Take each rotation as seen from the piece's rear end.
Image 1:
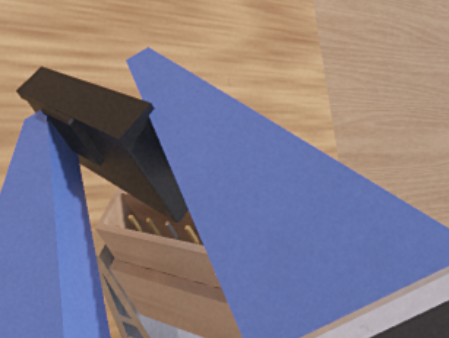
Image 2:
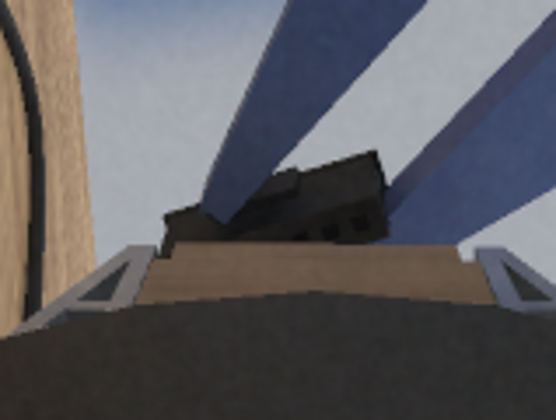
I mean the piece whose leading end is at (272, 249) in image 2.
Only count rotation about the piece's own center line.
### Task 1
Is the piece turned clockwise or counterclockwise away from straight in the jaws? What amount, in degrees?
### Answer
counterclockwise, 31 degrees
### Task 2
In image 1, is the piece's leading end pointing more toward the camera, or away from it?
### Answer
away
